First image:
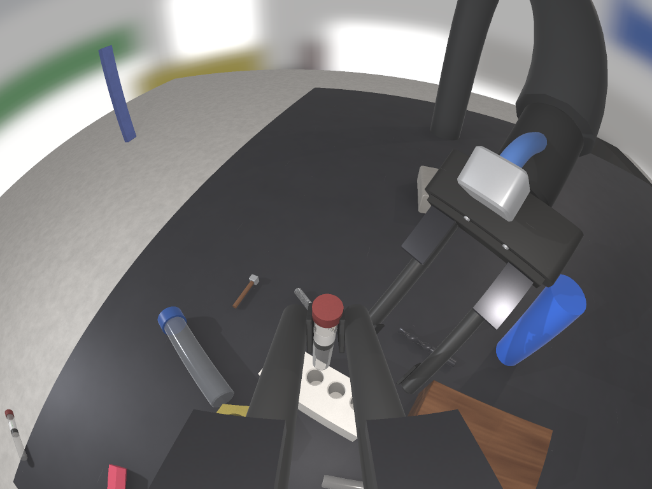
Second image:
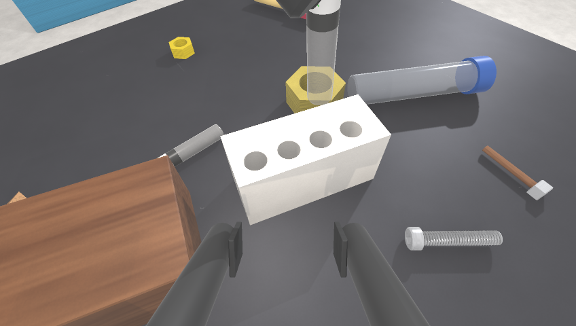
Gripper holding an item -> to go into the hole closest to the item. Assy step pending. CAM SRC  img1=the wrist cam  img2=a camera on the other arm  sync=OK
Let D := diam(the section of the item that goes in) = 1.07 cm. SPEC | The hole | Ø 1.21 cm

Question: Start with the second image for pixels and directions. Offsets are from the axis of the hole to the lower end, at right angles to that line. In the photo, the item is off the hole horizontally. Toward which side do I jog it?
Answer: The right side

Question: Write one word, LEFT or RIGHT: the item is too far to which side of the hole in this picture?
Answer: LEFT

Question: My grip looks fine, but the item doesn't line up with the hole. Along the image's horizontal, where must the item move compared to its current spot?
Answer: To the right of it.

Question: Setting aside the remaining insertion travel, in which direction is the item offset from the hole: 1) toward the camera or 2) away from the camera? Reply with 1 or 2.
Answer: 1

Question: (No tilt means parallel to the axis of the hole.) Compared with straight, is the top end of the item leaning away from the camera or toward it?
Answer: Toward

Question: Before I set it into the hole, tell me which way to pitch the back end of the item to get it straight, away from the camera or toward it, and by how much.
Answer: Away from the camera by 2.4°

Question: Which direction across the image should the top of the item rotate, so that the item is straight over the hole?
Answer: Right

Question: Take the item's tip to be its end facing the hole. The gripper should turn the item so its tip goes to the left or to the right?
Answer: So the tip goes to the left.

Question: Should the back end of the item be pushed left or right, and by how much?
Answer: Right, 2.1°
